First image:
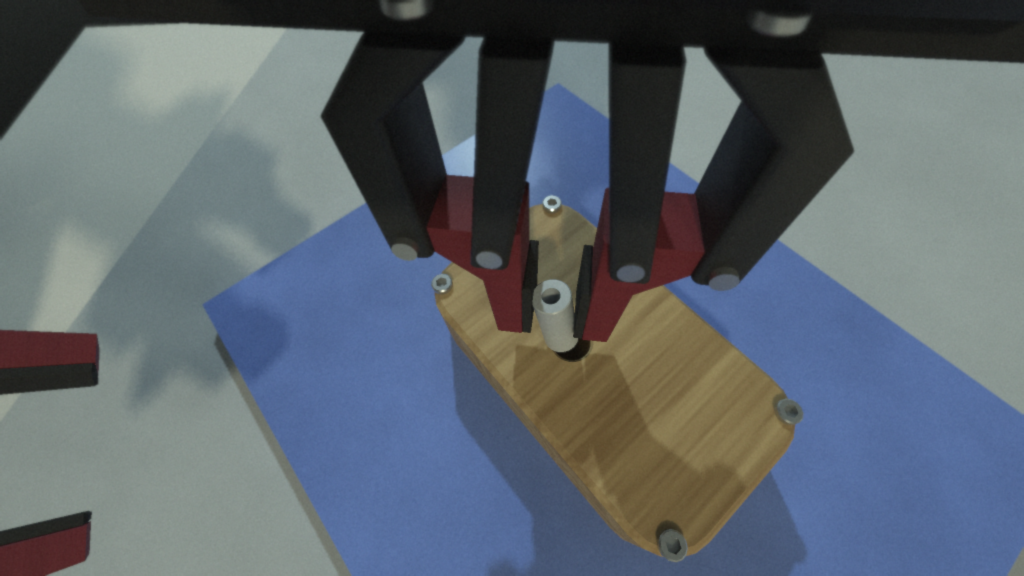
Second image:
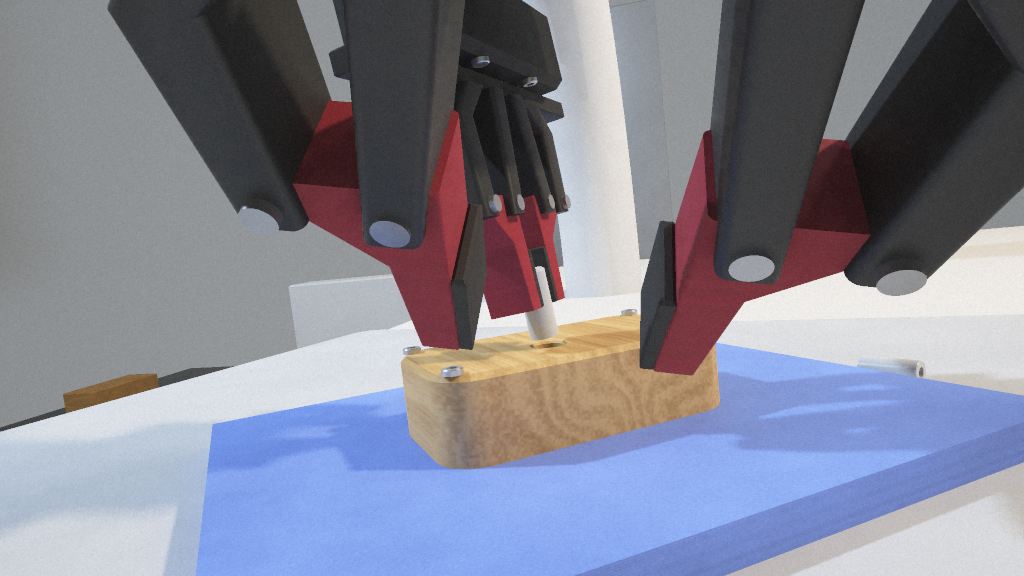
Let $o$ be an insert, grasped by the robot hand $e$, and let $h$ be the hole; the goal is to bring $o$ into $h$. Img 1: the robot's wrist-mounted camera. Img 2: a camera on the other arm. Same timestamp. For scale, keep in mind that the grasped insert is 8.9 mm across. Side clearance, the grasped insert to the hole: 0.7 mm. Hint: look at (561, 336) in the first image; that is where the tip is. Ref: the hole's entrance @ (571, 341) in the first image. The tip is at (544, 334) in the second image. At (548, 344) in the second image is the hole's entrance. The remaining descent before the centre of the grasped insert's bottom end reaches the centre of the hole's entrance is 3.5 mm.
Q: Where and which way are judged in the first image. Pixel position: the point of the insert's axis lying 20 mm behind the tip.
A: (551, 297)
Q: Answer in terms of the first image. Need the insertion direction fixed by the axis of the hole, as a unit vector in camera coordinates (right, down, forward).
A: [0.03, 0.45, 0.89]
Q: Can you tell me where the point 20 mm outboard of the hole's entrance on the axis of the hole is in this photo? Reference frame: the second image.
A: (541, 280)
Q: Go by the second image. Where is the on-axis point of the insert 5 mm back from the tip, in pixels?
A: (540, 319)
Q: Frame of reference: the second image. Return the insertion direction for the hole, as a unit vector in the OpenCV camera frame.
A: [0.11, 0.99, 0.10]
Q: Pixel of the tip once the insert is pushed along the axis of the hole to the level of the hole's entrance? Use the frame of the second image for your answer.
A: (545, 346)
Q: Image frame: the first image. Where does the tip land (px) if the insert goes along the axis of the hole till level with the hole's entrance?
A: (560, 340)
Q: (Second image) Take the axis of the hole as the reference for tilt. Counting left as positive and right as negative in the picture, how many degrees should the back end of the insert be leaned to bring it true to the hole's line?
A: -7°
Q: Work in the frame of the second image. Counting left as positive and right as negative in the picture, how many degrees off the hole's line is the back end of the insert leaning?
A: 7°
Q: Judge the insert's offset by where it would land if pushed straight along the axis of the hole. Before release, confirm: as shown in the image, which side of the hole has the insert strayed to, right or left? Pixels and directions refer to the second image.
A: Left
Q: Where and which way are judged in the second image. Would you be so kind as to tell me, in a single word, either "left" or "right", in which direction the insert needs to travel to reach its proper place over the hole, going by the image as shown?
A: right
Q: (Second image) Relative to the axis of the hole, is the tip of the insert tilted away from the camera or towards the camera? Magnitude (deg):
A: away, 8°
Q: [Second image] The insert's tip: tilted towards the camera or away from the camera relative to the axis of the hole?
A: away
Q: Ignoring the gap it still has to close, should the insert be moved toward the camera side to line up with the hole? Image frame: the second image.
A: No
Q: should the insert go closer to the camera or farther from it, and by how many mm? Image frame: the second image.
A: farther from the camera, 2.8 mm
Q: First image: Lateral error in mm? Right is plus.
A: -2.9 mm
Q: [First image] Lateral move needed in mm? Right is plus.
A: 2.9 mm
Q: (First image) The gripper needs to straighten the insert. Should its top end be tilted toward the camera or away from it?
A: toward
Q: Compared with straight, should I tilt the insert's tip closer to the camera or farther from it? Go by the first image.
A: Farther from the camera.
